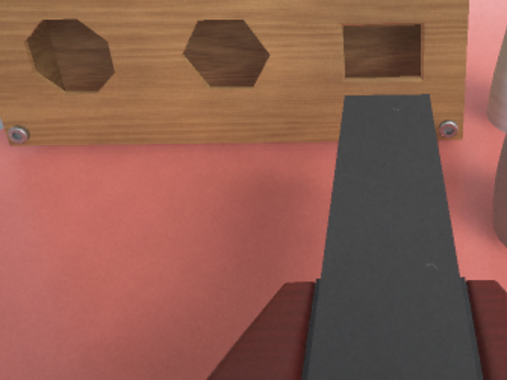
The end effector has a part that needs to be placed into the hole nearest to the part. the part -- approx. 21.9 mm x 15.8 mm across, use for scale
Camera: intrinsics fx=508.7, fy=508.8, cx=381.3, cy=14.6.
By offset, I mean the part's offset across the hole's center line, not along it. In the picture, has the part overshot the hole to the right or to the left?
It has overshot to the right.
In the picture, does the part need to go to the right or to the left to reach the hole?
It needs to go to the left.
